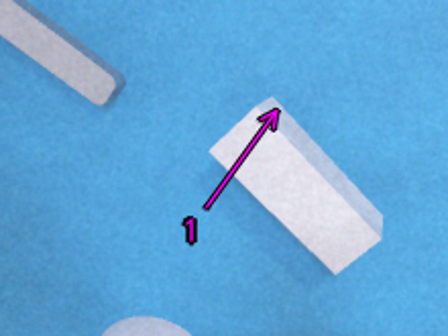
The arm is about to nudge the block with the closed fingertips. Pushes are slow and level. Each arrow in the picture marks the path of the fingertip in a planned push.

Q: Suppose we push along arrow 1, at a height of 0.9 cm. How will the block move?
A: It slides, and turns clockwise by about 40° (seen from above).
